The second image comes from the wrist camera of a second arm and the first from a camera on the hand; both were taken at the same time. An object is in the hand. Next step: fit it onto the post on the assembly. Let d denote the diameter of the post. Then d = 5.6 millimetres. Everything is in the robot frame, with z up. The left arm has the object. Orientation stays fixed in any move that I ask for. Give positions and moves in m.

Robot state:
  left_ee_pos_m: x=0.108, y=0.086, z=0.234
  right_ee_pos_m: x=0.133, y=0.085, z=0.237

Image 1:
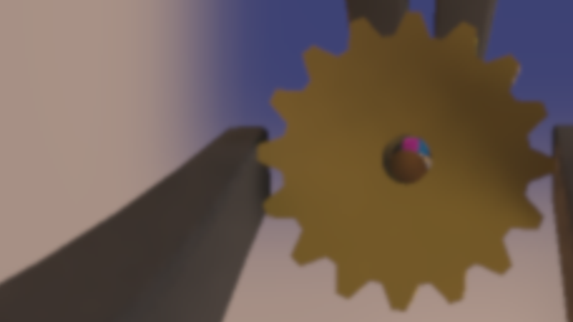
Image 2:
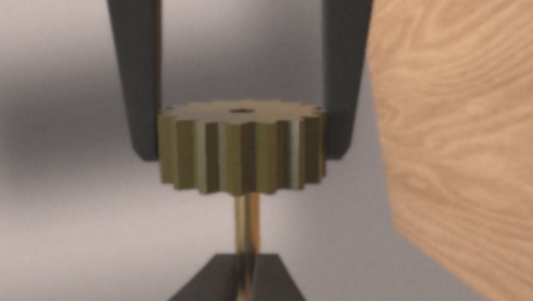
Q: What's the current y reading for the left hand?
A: 0.086 m
